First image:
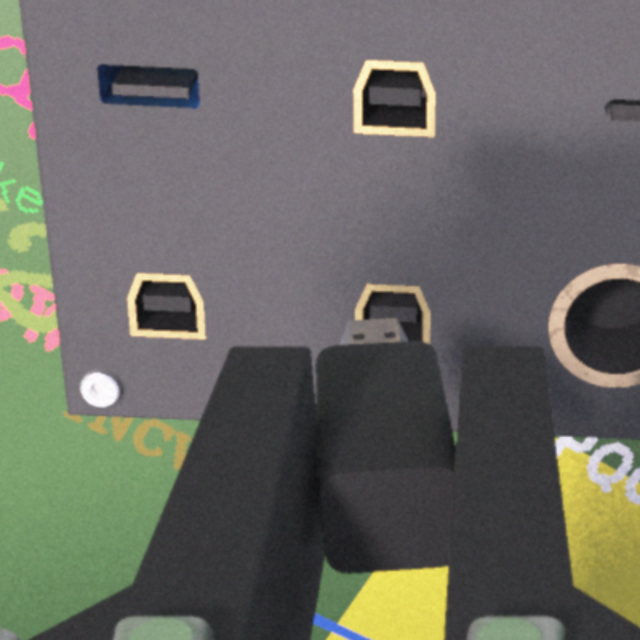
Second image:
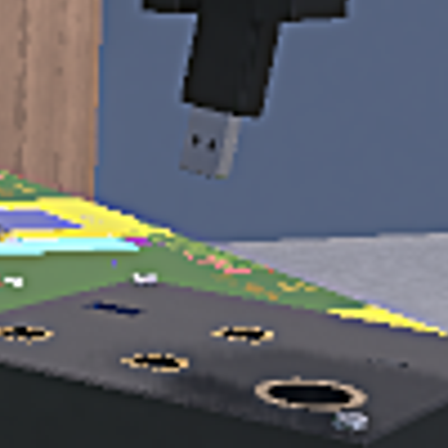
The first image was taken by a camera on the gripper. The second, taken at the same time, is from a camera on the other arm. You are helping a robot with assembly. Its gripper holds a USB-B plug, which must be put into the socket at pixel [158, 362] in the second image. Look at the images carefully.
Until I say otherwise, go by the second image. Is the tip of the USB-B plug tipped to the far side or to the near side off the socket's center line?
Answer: near side
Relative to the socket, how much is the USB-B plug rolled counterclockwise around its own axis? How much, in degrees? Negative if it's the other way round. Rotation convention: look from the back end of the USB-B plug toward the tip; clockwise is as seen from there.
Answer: 3
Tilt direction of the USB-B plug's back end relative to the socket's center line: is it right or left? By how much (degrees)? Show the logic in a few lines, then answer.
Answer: Tip at (206, 174)
30 mm back along its center line: (240, 13)
If it were straight, that would be at (213, 10)
The difference has a component of 27.3 px right
At about 5.48 px/mm, that's 27.3 / 5.48 = 5.0 mm
Its back end leans asin(5.0 / 30) = 10° that way, so its tip points left
Final answer: 10 degrees right
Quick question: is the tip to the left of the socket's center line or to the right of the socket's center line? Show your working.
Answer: Tip at (206, 174), socket at (158, 362)
Gap along the axis ≈ 33.2 mm
Pushed straight in, it lands at (196, 350)
Its miss has a component of 37.1 px right
Scale that way ≈ 5.42 px/mm
Offset = 37.1 / 5.42 = 6.8 mm
Final answer: right
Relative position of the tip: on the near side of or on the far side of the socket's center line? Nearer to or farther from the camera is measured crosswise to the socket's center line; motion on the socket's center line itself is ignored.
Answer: far side
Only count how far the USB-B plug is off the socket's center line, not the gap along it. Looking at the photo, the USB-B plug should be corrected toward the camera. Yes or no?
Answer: Yes
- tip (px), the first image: (374, 348)
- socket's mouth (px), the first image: (392, 316)
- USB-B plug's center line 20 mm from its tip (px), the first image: (381, 416)
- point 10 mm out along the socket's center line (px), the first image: (387, 351)
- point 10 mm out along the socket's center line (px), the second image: (161, 308)
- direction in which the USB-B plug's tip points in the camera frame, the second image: [-0.19, 0.97, 0.17]
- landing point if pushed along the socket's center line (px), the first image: (393, 230)
